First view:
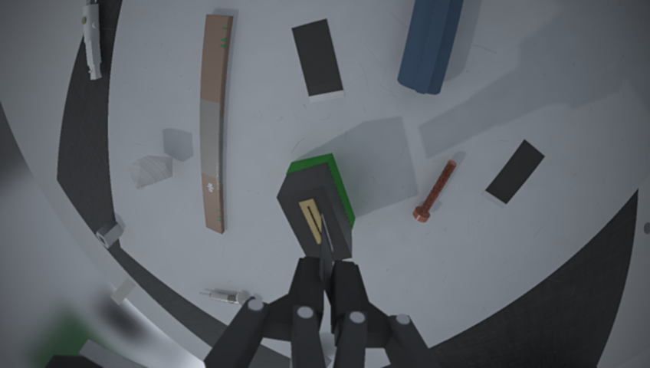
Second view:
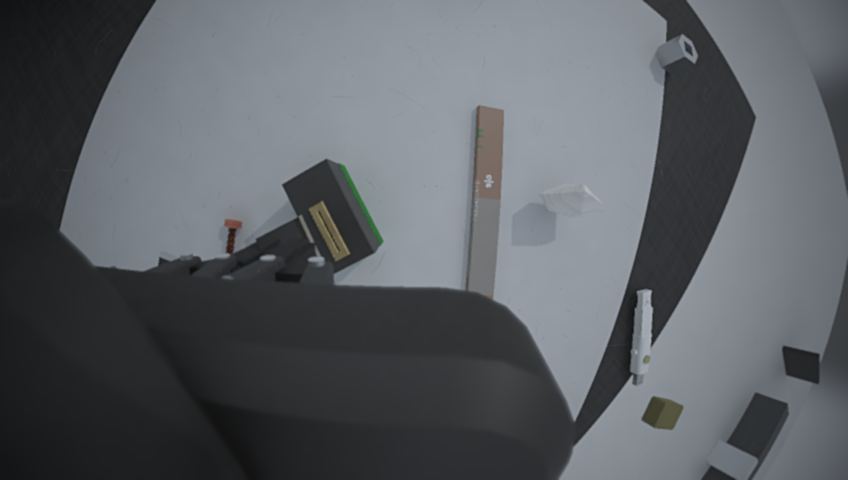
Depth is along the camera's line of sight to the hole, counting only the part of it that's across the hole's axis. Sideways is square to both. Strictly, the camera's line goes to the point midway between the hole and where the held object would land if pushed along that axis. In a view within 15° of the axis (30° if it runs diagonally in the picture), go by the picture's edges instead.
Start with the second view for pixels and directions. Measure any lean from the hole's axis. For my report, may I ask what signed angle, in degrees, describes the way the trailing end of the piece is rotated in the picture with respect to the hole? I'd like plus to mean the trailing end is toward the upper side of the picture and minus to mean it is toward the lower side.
-5°

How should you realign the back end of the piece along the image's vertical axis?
Tilt it up

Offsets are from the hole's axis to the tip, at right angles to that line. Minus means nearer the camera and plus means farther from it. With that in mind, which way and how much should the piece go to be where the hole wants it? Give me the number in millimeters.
-7 mm

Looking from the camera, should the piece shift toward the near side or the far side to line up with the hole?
Near side

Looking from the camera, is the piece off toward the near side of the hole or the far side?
Far side

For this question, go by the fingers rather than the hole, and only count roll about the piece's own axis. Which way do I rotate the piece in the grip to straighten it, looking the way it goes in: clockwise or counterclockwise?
clockwise

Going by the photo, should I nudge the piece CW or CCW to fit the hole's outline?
Nudge it 5° CCW.

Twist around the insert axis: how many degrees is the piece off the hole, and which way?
5°, clockwise

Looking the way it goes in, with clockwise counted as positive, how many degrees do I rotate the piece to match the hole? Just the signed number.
-5

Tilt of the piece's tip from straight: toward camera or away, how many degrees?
Toward, 5°

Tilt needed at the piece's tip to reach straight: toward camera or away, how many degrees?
Away, 5°

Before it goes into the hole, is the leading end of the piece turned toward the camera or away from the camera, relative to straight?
toward
